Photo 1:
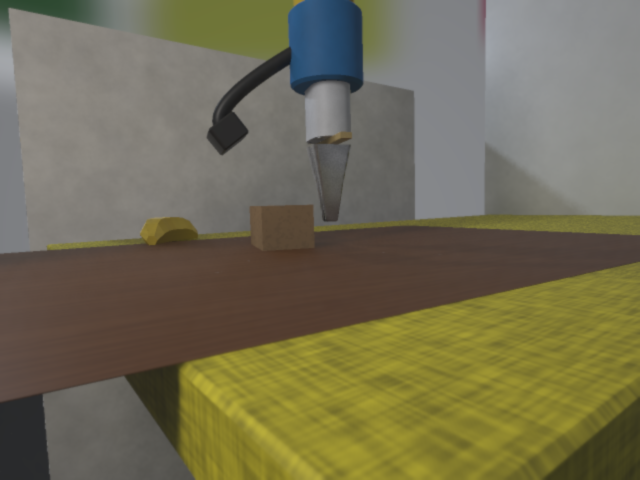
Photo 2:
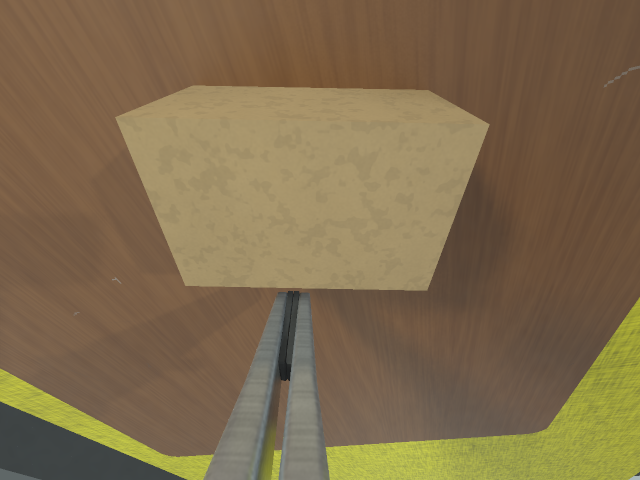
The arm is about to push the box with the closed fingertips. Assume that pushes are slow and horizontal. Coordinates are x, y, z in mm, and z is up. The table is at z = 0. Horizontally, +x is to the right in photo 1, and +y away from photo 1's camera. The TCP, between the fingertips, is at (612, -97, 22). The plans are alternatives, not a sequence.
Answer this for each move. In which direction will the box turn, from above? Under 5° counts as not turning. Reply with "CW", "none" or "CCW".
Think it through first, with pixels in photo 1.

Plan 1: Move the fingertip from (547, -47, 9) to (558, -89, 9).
Center of mass: (279, 225)
Path: (271, 233) to (277, 235)
The line of the push goes through the center of mass.
That leaves almost no lever to turn it.
Answer: none

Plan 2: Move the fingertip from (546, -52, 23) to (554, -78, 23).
Center of mass: (279, 225)
Path: (269, 220) to (274, 221)
The line of the push goes through the center of mass.
That leaves almost no lever to turn it.
Answer: none

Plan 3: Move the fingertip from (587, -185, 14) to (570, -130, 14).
Center of mass: (279, 225)
Path: (301, 237) to (285, 233)
The line of the push goes through the center of mass.
That leaves almost no lever to turn it.
Answer: none

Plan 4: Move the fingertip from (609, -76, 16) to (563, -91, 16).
Center of mass: (279, 225)
Path: (327, 226) to (281, 228)
Looking along the push, its line passes 15 mm right of the center of mass.
Pushing on the right turns it counterclockwise.
Answer: CCW

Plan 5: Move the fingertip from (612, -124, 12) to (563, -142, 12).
Center of mass: (279, 225)
Path: (330, 233) to (275, 236)
Looking along the push, its line passes 33 mm left of the center of mass.
Pushing on the left turns it clockwise.
Answer: CW

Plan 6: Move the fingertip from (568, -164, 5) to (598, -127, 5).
Center of mass: (279, 225)
Path: (279, 246) to (316, 241)
Looking along the push, its line passes 41 mm right of the center of mass.
Pushing on the right turns it counterclockwise.
Answer: CCW
